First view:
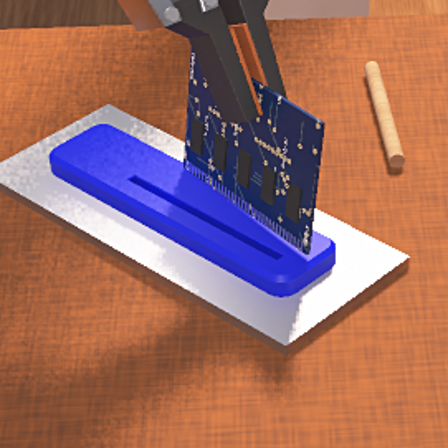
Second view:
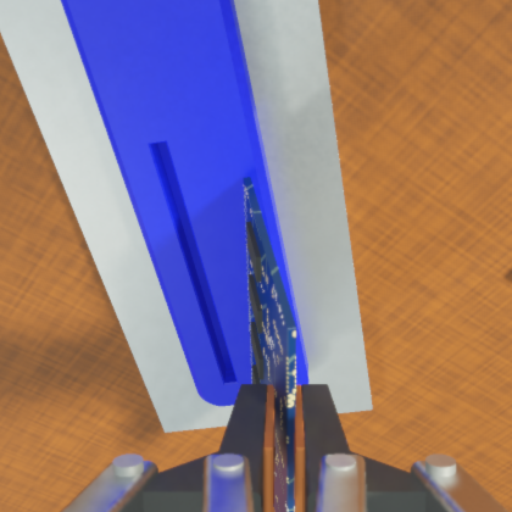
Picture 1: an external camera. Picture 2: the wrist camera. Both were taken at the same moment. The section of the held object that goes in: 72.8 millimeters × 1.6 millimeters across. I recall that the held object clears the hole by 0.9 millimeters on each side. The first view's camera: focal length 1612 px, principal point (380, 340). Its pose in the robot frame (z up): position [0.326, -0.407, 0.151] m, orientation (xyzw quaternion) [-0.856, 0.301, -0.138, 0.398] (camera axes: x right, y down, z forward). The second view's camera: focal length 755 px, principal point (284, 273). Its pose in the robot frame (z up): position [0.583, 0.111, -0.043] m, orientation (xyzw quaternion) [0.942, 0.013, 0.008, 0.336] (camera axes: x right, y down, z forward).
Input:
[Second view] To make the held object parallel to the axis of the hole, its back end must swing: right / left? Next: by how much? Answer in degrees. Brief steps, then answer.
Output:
Leading end at (251, 305)
30 mm back along its center line: (273, 394)
If it were straight, that would be at (247, 398)
The difference has a component of 25.3 px right
At about 4.66 px/mm, that's 25.3 / 4.66 = 5.4 mm
Its back end leans asin(5.4 / 30) = 10° that way, so its leading end points left
Answer: left, 10 deg

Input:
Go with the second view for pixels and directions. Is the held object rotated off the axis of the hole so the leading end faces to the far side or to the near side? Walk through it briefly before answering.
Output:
Leading end at (251, 305)
30 mm back along its center line: (273, 394)
If it were straight, that would be at (247, 398)
The difference has a component of 3.9 px to the near side
At about 3.14 px/mm, that's 3.9 / 3.14 = 1.2 mm
Its back end leans asin(1.2 / 30) = 2° that way, so its leading end points to the far side
Answer: far side

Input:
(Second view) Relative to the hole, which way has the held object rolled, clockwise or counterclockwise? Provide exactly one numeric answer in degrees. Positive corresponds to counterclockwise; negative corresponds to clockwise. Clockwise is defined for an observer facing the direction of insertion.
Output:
-9

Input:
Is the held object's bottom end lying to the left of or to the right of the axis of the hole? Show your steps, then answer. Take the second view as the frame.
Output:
Leading end at (251, 305), hole at (199, 279)
Gap along the axis ≈ 1.0 mm
Pushed straight in, it lands at (251, 302)
Its miss has a component of 54.4 px right
Scale that way ≈ 4.13 px/mm
Offset = 54.4 / 4.13 = 13.2 mm
Answer: right

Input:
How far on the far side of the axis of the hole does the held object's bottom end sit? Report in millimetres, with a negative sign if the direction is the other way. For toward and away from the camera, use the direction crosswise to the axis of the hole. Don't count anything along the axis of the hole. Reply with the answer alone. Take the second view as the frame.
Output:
+6.1

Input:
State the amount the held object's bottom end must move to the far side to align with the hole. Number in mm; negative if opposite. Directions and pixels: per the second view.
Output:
-6.1

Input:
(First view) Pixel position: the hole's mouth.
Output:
(203, 215)

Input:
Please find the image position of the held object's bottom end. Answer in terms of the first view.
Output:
(244, 209)

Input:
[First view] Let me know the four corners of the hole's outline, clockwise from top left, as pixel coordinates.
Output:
(127, 179), (134, 175), (283, 254), (277, 259)

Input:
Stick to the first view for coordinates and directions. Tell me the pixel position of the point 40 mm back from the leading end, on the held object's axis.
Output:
(253, 106)

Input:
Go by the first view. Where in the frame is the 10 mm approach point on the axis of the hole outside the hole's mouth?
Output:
(201, 192)

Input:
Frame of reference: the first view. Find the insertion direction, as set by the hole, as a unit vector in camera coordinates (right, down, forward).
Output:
[0.00, 0.76, 0.64]

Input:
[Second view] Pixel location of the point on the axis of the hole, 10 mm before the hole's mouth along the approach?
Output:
(195, 306)

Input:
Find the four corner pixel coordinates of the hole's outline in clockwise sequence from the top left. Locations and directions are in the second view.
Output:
(150, 144), (165, 142), (236, 382), (224, 384)

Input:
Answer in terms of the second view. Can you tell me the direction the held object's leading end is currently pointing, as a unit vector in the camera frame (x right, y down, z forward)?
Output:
[-0.19, -0.61, 0.77]

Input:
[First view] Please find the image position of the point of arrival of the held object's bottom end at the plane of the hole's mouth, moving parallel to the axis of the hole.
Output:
(244, 211)

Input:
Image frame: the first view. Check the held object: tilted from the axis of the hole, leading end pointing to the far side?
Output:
no

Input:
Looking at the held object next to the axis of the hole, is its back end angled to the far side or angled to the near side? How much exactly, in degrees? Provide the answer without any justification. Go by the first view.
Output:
far side, 7 deg
